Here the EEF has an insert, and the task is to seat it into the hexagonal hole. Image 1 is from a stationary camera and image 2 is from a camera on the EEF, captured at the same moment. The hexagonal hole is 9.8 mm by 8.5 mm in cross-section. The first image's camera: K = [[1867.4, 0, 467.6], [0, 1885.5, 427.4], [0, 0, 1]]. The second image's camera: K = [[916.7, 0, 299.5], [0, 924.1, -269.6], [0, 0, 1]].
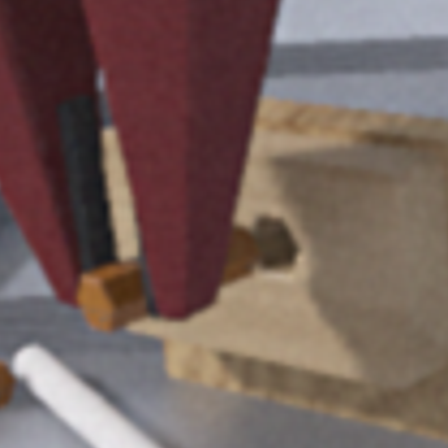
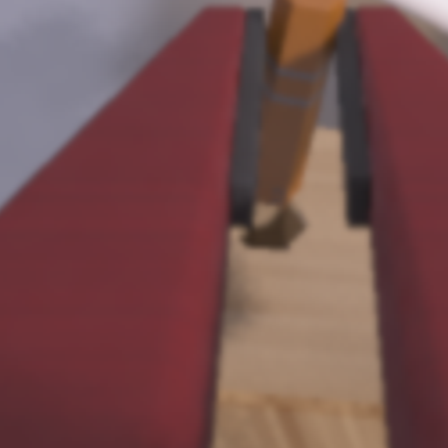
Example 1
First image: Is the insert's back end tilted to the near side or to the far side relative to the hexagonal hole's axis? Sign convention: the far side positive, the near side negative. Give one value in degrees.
6
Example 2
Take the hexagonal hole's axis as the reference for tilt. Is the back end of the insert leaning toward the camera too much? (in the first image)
No
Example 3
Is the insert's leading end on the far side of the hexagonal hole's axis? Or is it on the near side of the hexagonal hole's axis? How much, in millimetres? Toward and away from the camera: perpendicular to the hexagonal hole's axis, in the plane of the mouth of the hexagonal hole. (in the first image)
1.4 mm to the near side
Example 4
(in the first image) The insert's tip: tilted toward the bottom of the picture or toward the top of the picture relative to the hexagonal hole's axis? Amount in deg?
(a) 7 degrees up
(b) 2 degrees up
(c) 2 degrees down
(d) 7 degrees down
c
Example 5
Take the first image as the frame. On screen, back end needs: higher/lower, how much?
Lower, 2°
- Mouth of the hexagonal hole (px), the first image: (273,247)
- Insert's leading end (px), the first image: (242,247)
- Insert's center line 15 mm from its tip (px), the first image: (161,278)
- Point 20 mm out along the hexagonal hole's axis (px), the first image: (179,289)
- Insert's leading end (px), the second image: (266,185)
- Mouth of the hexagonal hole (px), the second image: (267,220)
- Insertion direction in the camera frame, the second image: [-0.09, 0.97, 0.24]
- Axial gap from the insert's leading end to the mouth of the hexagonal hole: 6.9 mm
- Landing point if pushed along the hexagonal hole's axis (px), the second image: (262,233)
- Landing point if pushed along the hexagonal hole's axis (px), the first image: (274,233)
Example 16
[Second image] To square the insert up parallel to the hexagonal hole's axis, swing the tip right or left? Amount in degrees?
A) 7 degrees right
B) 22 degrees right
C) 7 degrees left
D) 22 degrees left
A
